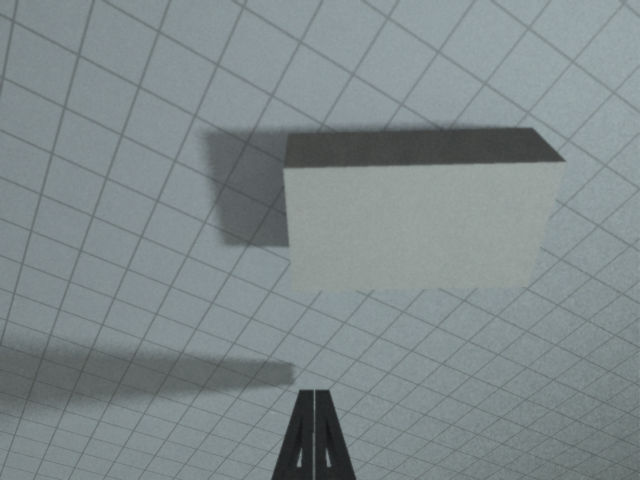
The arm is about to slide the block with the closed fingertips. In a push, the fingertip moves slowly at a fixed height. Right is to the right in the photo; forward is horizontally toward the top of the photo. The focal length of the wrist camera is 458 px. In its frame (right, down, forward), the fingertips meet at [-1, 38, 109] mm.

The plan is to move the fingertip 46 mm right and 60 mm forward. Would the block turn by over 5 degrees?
Yes.
